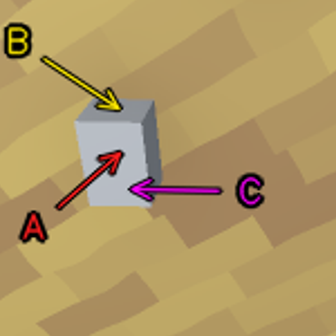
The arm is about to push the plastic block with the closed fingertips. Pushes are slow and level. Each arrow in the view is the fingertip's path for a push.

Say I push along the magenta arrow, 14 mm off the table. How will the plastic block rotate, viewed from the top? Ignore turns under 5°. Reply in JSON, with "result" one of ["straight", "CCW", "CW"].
{"result": "CW"}
